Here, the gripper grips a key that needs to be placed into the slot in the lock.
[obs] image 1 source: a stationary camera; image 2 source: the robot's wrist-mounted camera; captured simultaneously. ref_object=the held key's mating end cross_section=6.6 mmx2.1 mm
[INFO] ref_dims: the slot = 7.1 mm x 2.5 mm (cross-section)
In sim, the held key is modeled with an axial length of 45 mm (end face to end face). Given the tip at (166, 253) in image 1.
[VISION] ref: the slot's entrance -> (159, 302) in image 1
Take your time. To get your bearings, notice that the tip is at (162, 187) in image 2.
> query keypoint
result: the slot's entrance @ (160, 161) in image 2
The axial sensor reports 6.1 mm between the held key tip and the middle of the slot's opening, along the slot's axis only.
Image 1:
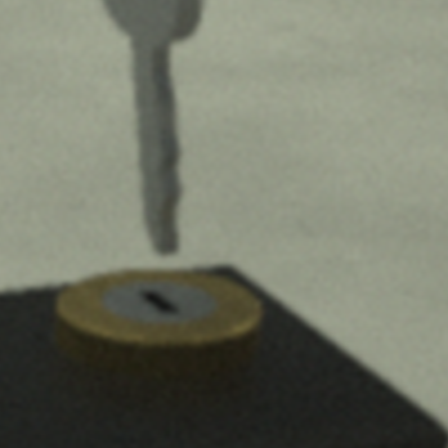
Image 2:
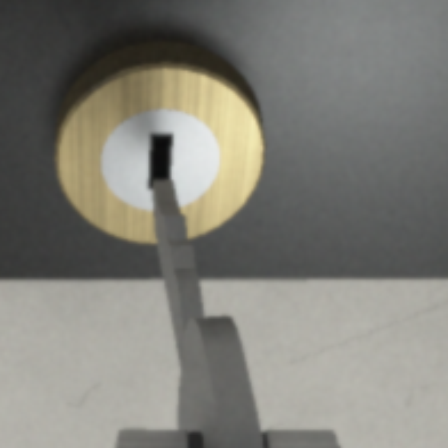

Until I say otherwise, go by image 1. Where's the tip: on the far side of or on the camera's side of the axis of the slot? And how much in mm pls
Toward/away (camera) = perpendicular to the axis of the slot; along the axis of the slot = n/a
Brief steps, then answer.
Image 1: tip at (166, 253), slot at (159, 302)
Image 2: tip at (162, 187), slot at (160, 161)
Let g be the gap along the axis, d the offset away from image 1's camera, and s the offset to the right in image 1
s ≈ 0.5 mm
In image 1 it looks 5.4 mm out along the axis: 0.94 g + 0.35 d = 5.4
In image 2 it looks 0.1 mm across the axis (right is positive): -0.52 d - 0.85 s = 0.1
Solving: g = 6.1 mm, d = -1.0 mm
So: camera's side, 1.0 mm
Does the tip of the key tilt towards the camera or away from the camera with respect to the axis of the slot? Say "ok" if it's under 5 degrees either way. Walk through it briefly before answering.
If it were straight, the key would be seen about 70° from end-on
It's seen about 73° from end-on
Its rear end leans 73 - 70 = 3° away from the camera, so its tip points towards the camera
So: ok
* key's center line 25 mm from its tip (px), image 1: (150, 25)
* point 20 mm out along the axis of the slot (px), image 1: (171, 126)
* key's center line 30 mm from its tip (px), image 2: (208, 417)
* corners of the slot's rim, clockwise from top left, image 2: (149, 132), (173, 132), (170, 189), (147, 189)
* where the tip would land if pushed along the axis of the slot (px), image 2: (160, 153)
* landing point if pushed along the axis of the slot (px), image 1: (163, 305)
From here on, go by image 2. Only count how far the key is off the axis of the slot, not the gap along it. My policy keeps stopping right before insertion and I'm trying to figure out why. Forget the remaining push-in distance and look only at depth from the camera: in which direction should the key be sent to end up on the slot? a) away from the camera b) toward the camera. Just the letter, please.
a
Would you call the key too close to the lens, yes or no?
Yes
